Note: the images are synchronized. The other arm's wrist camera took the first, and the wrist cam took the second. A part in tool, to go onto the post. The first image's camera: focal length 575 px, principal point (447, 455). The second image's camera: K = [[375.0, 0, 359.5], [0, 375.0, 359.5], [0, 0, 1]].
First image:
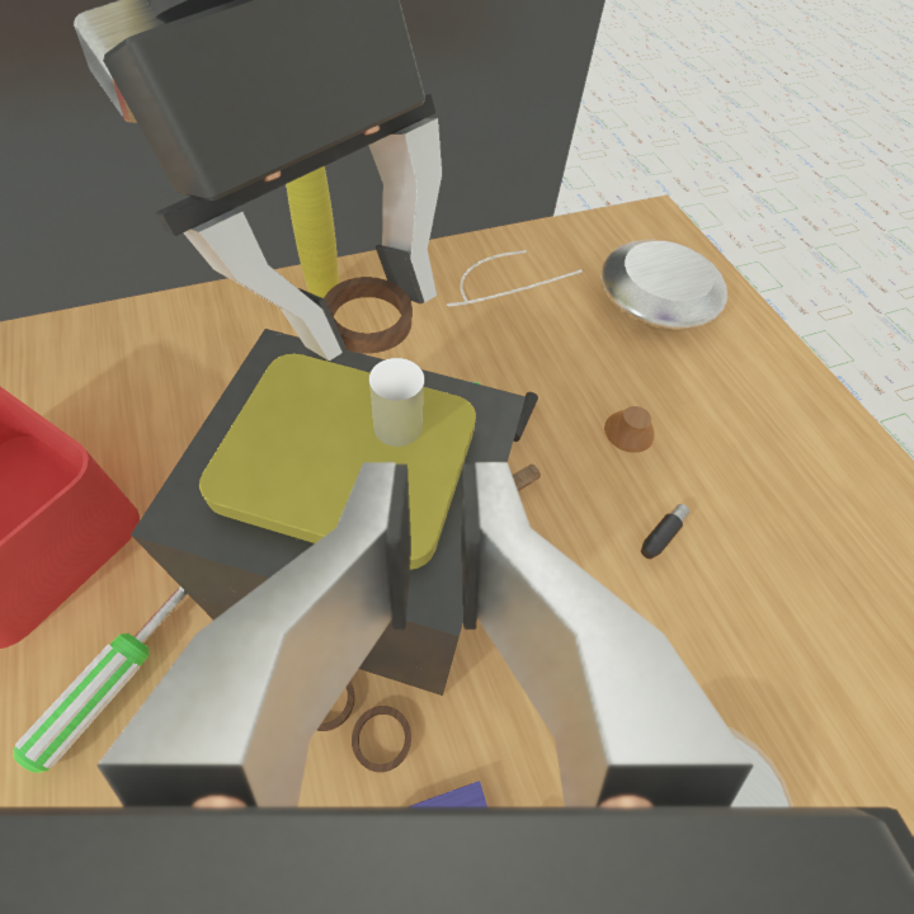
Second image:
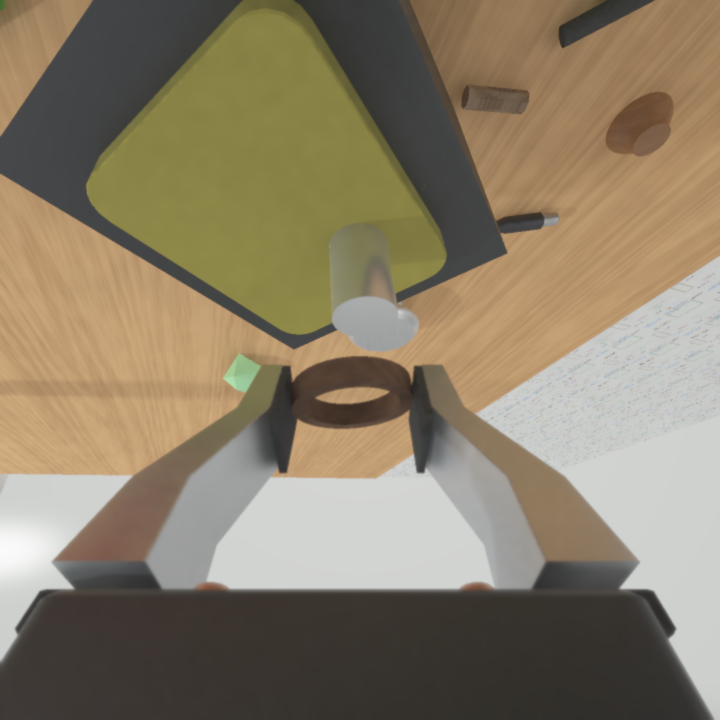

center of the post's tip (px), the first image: (396, 378)
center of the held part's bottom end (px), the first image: (367, 321)
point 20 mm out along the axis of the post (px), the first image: (395, 344)
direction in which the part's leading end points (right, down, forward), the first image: [-0.08, 0.54, 0.84]
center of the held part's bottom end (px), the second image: (351, 385)
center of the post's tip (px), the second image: (365, 318)
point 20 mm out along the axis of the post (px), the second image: (370, 370)
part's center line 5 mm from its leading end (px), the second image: (353, 401)
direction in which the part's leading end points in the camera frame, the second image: [-0.09, -0.87, 0.49]
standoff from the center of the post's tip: 29 mm
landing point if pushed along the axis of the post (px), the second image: (346, 302)
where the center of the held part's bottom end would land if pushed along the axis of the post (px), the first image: (372, 372)

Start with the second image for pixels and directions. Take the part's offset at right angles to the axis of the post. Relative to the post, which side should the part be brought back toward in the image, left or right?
Right

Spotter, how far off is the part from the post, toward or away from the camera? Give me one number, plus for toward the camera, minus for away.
+9 mm

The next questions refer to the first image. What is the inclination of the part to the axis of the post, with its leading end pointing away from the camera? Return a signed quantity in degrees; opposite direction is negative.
0

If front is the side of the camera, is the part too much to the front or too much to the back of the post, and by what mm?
Too much to the back, 4 mm.
